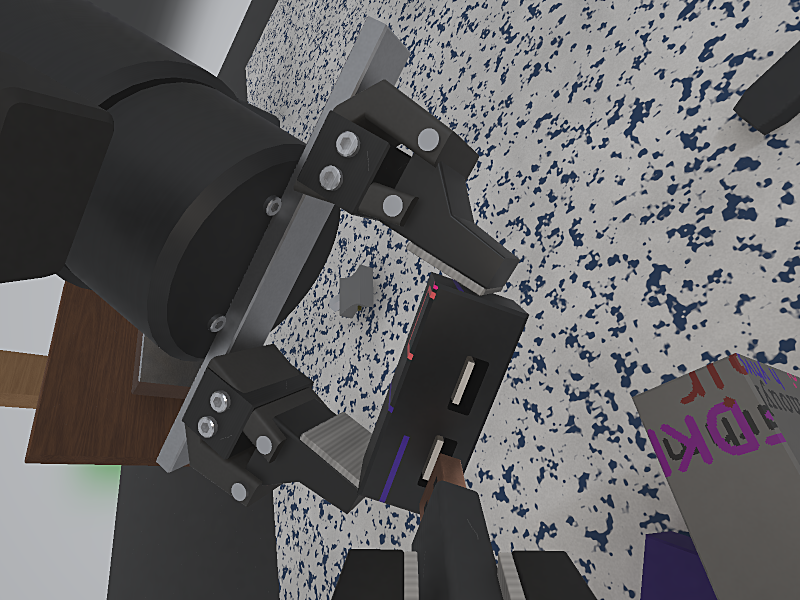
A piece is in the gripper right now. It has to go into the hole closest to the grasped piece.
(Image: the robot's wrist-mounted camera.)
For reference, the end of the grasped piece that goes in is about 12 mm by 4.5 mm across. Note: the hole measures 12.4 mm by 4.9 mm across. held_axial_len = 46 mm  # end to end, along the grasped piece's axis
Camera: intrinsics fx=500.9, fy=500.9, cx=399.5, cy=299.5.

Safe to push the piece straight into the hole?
Yes. It's lined up and straight, so slide it straight in.
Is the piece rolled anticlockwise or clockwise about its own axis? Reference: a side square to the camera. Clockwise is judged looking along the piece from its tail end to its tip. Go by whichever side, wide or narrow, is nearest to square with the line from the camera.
clockwise
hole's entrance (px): (437, 463)
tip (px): (439, 481)
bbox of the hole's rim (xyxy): [416, 434, 458, 491]
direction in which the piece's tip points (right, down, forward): [0.01, -0.19, 0.98]
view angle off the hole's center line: 29.4 degrees
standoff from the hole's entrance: 7 mm
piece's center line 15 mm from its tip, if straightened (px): (445, 530)
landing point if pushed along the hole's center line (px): (437, 463)
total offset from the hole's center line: 0 mm
